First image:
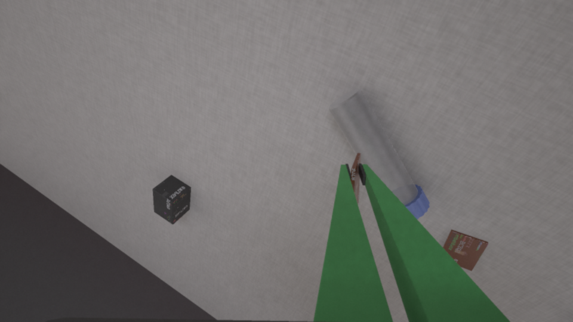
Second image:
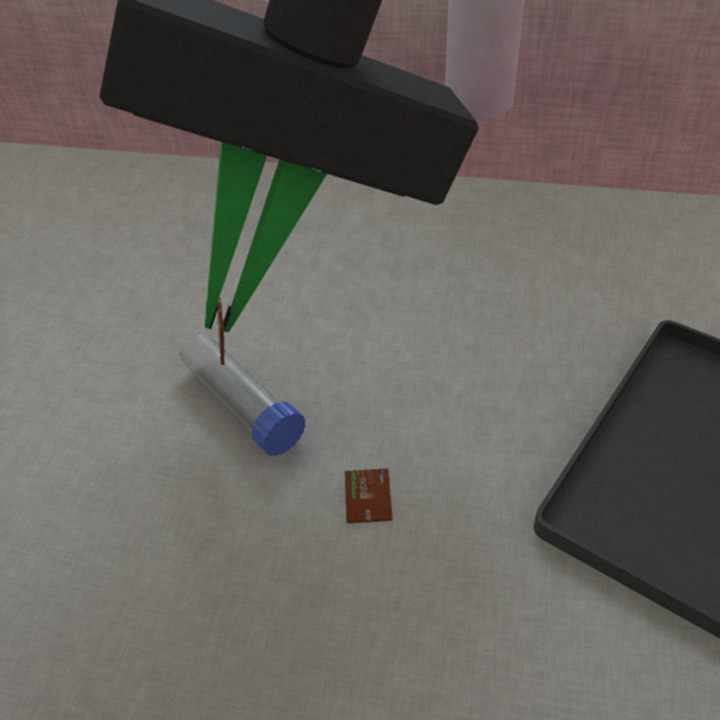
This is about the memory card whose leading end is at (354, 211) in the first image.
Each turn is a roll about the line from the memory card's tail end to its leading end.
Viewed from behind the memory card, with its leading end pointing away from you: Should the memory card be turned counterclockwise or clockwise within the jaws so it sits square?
Counterclockwise
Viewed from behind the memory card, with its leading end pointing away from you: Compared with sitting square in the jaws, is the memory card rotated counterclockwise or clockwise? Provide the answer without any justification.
Clockwise
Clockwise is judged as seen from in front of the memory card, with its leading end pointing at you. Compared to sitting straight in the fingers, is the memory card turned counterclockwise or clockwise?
Counterclockwise
